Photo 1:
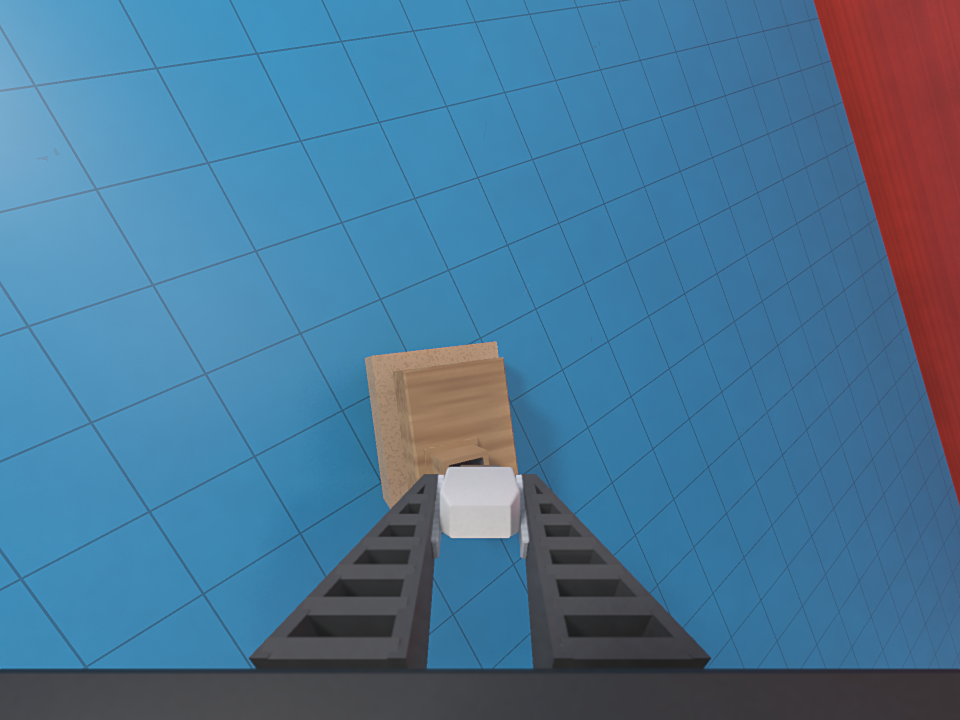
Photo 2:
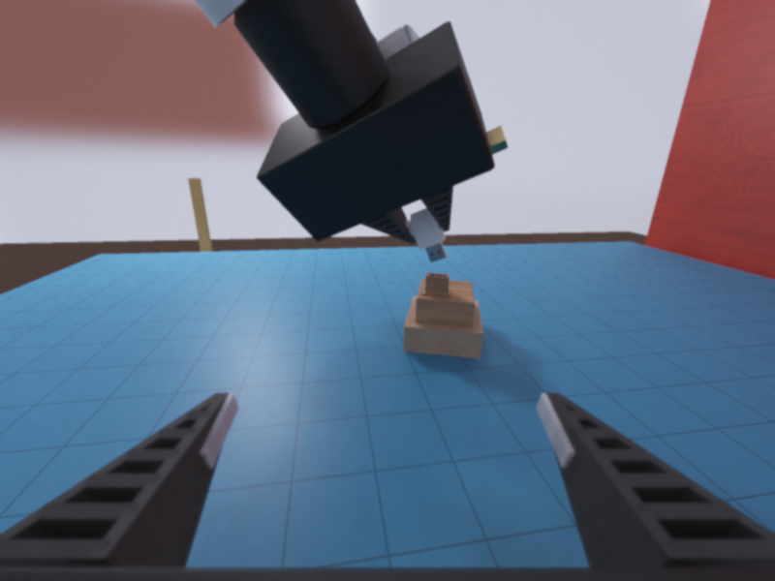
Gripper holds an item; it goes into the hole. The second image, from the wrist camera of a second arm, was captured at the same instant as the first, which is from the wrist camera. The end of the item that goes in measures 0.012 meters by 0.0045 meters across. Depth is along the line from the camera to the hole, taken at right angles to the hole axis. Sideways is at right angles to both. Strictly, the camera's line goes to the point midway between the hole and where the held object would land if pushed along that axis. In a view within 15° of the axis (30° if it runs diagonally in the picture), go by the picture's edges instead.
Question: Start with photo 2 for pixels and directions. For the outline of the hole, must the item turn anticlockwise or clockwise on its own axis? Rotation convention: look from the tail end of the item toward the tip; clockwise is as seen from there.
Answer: anticlockwise
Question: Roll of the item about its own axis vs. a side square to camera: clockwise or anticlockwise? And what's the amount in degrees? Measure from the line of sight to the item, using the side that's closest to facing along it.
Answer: Unclear from this view: somewhere between 23° clockwise and 6° anticlockwise. I'd look again from closer, or from another side.
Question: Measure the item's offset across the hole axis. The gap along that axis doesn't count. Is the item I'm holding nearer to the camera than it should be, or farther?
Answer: It's farther than it should be.
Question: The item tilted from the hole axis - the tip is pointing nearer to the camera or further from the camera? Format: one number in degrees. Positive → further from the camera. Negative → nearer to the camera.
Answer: -2
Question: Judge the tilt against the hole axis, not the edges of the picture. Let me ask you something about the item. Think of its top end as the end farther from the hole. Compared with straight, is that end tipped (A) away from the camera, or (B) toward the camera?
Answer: A
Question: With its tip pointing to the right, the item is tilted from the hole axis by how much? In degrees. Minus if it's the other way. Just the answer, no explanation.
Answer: +24
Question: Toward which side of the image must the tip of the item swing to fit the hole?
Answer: Left
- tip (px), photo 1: (479, 472)
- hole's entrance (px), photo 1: (467, 468)
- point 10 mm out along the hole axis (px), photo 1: (479, 475)
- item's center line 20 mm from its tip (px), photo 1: (479, 493)
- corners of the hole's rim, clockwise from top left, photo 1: (448, 465), (483, 456), (485, 471), (450, 481)
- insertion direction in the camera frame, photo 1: [-0.40, 0.04, 0.91]
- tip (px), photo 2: (438, 259)
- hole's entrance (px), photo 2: (437, 275)
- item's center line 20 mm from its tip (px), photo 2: (428, 233)
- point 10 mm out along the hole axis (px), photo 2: (438, 261)
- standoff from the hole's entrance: 11.2 mm
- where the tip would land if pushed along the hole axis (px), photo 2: (437, 274)
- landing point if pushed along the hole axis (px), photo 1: (466, 464)
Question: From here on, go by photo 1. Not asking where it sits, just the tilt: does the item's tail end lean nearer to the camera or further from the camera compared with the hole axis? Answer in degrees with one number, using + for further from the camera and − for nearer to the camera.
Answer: -20
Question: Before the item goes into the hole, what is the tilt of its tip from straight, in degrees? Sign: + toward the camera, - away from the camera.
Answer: -20°
